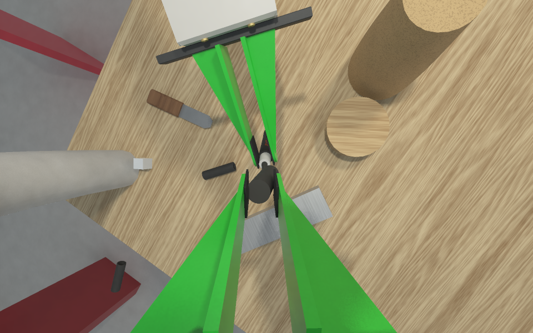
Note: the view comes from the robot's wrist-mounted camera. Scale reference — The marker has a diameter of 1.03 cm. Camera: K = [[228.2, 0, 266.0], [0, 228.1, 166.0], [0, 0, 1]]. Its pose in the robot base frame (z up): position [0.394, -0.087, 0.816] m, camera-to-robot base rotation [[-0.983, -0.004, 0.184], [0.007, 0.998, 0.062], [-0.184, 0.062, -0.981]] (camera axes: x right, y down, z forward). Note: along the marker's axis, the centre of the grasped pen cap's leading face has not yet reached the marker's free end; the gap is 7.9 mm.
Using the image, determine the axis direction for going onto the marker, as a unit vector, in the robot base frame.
[0.11, -0.36, -0.92]
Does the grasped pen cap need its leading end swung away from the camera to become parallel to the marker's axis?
no
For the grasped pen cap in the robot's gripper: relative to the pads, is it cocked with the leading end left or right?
right
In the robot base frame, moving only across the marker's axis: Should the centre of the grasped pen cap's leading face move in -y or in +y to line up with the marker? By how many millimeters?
-y, 0.2 mm
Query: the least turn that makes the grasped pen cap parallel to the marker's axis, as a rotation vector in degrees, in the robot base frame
[-15, -5, 0]
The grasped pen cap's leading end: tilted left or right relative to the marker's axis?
right
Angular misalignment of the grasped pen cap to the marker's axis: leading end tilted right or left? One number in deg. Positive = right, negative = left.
+7
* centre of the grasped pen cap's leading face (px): (270, 173)
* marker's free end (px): (263, 169)
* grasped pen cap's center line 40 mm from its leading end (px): (261, 187)
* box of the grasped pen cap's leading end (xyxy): [261, 165, 278, 182]
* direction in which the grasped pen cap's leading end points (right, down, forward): [0.15, -0.17, 0.97]
